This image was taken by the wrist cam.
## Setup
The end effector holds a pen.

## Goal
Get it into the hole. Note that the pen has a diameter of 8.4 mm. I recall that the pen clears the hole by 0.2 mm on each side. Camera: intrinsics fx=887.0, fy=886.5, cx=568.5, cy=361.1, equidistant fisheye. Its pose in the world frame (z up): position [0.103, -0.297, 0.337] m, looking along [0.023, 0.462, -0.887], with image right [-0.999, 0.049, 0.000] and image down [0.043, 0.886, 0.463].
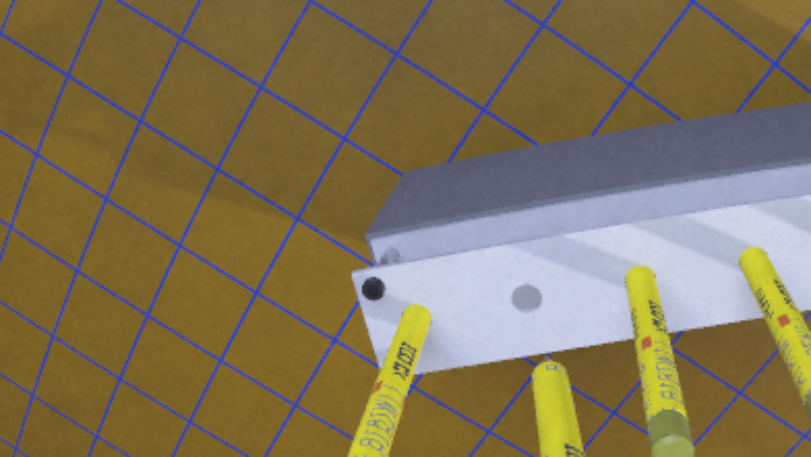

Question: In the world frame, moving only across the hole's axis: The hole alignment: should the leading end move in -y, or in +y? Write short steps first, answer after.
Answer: Move right ≈ -6.4 mm, along [-0.99, 0.14, 0.00]
Move away from the camera ≈ 1.9 mm, along [0.14, 0.99, 0.00]
y: -6.4 × 0.14 + 1.9 × 0.99 = 1.0 mm
Answer: +y

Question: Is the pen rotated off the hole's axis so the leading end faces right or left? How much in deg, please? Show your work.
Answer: Leading end at (546, 357)
30 mm back along its center line: (555, 412)
If it were straight, that would be at (543, 421)
The difference has a component of 11.2 px right
At about 4.66 px/mm, that's 11.2 / 4.66 = 2.4 mm
Its tail end leans asin(2.4 / 30) = 5° that way, so its leading end points left
Answer: left, 5 degrees

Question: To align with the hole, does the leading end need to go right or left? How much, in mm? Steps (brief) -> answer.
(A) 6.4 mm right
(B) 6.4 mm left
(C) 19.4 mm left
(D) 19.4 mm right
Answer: Leading end at (546, 357), hole at (526, 298)
Gap along the axis ≈ 39.1 mm
Pushed straight in, it lands at (549, 294)
Its miss has a component of 22.5 px right
Scale that way ≈ 3.51 px/mm
Offset = 22.5 / 3.51 = 6.4 mm
Answer: B

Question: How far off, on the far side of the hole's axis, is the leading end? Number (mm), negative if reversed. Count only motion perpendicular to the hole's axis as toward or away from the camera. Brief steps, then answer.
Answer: Leading end at (546, 357), hole at (526, 298)
Gap along the axis ≈ 39.1 mm
Pushed straight in, it lands at (549, 294)
Its miss has a component of 6.0 px towards the camera
Scale that way ≈ 3.22 px/mm
Offset = 6.0 / 3.22 = 1.9 mm
Answer: -1.9

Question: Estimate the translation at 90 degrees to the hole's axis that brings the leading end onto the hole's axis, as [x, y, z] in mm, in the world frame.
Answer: [6.6, 1.0, 0.0]

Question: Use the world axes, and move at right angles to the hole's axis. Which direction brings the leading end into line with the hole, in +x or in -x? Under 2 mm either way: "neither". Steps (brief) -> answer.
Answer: Move right ≈ -6.4 mm, along [-0.99, 0.14, 0.00]
Move away from the camera ≈ 1.9 mm, along [0.14, 0.99, 0.00]
x: -6.4 × -0.99 + 1.9 × 0.14 = 6.6 mm
Answer: +x

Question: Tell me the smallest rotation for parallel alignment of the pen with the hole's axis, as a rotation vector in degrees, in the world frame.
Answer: [-4, 5, 0]

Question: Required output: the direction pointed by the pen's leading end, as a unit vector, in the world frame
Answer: [0.09, 0.07, -0.99]

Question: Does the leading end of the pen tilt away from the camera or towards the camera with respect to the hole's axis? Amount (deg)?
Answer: away, 5 degrees

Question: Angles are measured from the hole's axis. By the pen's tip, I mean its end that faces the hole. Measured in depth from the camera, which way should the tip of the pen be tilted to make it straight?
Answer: Toward the camera

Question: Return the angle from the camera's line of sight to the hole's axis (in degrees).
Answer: 24 degrees

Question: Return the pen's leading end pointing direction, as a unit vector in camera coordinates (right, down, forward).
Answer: [-0.09, -0.40, 0.91]

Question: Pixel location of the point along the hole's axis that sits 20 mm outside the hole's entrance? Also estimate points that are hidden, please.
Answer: (523, 328)
